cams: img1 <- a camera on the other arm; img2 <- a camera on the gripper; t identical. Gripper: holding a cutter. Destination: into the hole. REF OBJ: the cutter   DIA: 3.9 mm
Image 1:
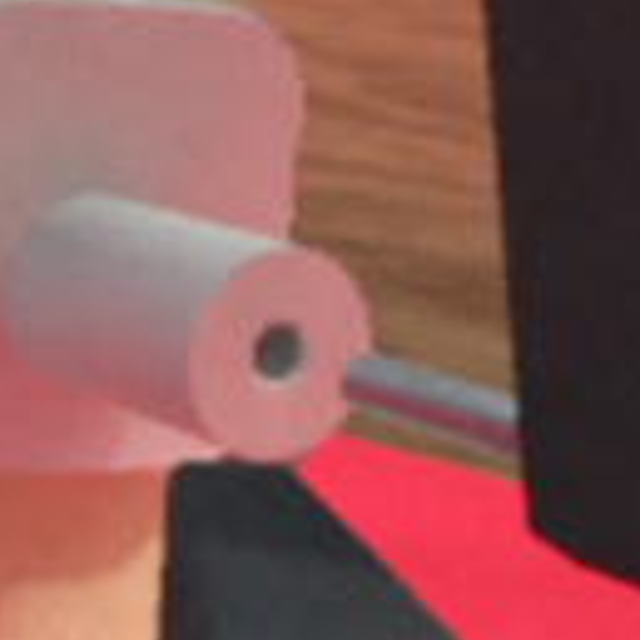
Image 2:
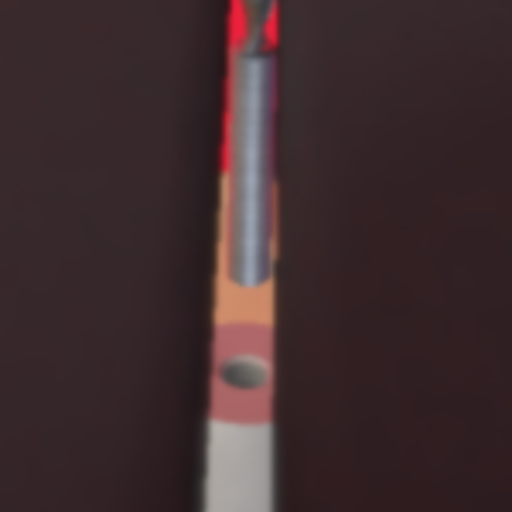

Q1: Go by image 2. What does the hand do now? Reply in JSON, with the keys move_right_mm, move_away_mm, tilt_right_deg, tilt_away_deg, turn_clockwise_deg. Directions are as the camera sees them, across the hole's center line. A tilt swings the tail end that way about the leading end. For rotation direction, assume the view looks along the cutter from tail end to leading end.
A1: {"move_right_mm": 0.0, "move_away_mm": 0.0, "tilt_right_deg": 0, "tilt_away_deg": 0, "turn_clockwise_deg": 0}
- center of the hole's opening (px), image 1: (280, 354)
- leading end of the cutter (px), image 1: (360, 380)
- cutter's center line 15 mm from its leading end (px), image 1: (497, 424)
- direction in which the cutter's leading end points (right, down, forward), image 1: [-0.44, -0.23, 0.87]
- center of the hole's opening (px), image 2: (245, 371)
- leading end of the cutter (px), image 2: (248, 277)
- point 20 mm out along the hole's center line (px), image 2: (251, 175)
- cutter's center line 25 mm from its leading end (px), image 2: (255, 19)
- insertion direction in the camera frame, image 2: [-0.02, 0.92, 0.38]
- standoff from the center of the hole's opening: 9.8 mm
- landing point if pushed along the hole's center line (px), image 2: (245, 371)
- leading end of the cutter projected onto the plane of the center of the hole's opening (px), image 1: (279, 354)
